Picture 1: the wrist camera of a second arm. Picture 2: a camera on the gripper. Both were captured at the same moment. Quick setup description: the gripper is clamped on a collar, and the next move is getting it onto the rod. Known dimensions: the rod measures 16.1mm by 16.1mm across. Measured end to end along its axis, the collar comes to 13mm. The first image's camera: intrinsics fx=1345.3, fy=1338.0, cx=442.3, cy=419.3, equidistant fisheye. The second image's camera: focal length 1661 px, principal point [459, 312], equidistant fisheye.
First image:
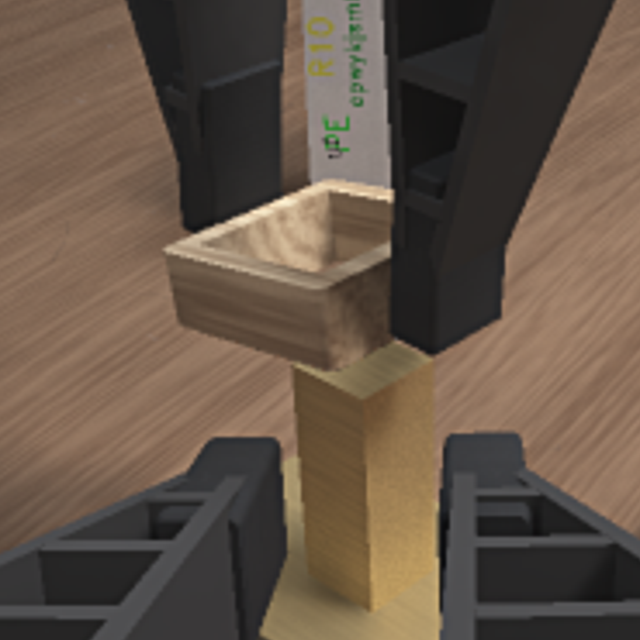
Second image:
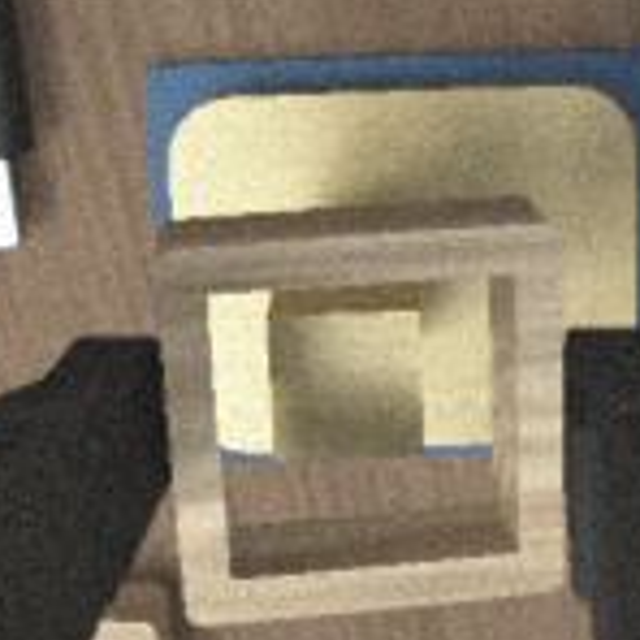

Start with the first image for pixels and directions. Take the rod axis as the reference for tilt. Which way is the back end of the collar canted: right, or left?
It's canted left.
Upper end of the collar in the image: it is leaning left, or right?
left
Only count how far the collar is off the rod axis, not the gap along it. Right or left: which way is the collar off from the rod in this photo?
It's off to the left.
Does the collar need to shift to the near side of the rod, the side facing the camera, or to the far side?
far
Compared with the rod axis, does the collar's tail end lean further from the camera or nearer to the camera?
Further
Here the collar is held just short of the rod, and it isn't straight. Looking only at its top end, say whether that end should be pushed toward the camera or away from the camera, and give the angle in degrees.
Toward the camera, 6°
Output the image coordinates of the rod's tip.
[362, 361]
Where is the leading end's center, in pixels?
[336, 304]
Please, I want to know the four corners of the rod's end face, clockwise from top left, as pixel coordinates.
[291, 364], [361, 326], [433, 359], [363, 399]
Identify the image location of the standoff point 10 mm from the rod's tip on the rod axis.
[360, 306]
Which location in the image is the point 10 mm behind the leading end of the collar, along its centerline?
[326, 244]
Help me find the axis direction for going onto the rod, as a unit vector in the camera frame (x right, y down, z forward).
[0.00, 0.83, 0.55]
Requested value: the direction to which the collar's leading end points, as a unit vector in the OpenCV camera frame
[0.11, 0.88, 0.46]
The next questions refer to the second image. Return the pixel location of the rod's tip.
[345, 387]
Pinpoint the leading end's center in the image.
[353, 386]
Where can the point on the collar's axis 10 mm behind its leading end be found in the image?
[366, 420]
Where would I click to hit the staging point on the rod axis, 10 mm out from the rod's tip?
[342, 419]
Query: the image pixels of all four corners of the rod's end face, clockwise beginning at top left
[264, 316], [419, 311], [424, 456], [274, 461]
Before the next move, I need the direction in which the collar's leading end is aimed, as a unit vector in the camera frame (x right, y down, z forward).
[-0.18, -0.27, 0.95]
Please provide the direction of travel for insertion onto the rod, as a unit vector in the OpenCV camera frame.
[-0.04, -0.27, 0.96]
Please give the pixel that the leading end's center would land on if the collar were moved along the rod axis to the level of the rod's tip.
[355, 351]
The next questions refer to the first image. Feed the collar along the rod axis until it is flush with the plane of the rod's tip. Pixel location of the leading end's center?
[339, 368]
